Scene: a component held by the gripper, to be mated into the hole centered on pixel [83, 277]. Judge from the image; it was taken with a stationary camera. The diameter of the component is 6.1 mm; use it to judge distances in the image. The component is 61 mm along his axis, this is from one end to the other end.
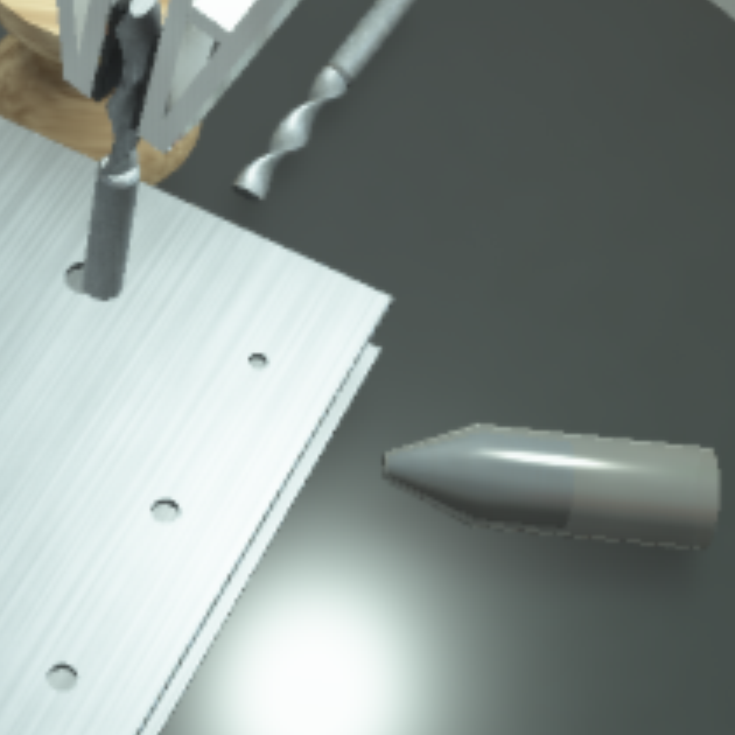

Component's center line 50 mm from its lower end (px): (135, 58)
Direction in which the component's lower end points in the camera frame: [-0.09, 0.67, 0.74]
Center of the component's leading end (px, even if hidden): (102, 286)
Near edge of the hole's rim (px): (82, 293)

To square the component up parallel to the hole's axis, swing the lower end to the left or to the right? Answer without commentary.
Right

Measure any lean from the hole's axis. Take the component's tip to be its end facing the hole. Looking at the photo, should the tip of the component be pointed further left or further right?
It should be pointed further right.
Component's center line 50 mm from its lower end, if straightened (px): (124, 60)

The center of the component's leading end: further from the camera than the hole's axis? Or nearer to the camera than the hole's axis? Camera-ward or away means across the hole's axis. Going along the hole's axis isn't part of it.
Nearer

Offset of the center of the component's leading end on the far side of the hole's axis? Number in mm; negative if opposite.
-28.1
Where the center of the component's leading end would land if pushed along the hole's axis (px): (88, 422)
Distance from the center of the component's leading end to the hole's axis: 28.3 mm
